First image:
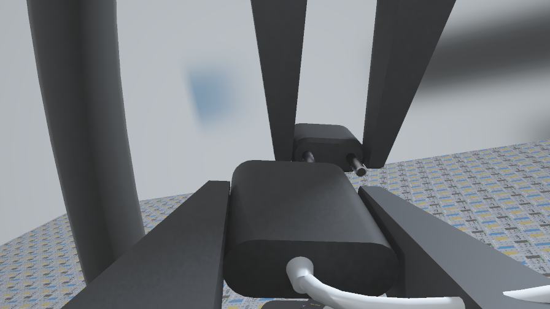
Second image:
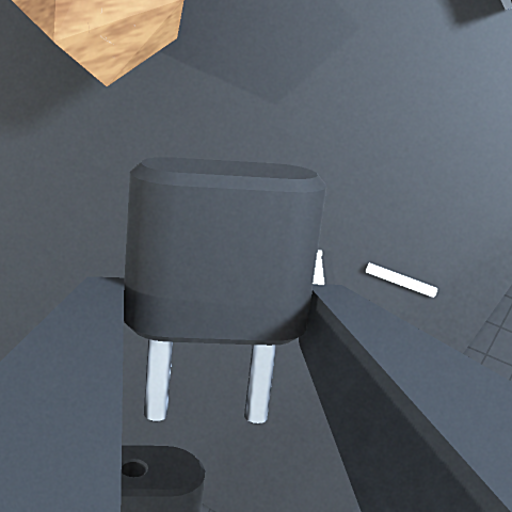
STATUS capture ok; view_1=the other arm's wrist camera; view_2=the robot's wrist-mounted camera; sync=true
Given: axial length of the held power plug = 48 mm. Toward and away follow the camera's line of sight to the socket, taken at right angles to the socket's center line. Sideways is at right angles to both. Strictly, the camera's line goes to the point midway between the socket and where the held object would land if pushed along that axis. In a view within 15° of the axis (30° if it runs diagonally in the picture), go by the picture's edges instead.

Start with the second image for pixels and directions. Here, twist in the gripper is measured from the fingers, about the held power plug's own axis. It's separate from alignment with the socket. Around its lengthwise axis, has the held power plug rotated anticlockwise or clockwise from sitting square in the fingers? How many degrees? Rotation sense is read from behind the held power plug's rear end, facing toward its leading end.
0°
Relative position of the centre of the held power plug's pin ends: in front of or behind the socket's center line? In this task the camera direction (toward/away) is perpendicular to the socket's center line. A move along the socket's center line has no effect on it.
behind
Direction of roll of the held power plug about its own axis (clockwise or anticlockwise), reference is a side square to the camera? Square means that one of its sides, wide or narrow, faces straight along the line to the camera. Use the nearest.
anticlockwise
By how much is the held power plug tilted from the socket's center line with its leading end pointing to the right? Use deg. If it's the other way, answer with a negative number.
0
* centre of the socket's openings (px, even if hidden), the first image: (281, 179)
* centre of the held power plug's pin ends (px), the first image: (337, 171)
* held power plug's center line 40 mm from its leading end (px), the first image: (320, 142)
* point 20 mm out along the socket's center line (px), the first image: (277, 160)
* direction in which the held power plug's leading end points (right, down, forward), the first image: [0.05, 0.30, -0.95]
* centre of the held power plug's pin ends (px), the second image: (205, 417)
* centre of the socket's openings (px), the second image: (83, 467)
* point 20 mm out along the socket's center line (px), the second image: (85, 374)
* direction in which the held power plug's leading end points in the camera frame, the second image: [-0.08, 0.95, 0.31]
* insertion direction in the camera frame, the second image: [-0.07, 0.94, 0.32]
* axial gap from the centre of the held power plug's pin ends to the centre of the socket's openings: 11.2 mm
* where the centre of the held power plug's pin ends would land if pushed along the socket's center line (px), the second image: (201, 468)
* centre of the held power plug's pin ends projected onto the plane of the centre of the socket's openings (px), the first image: (343, 181)
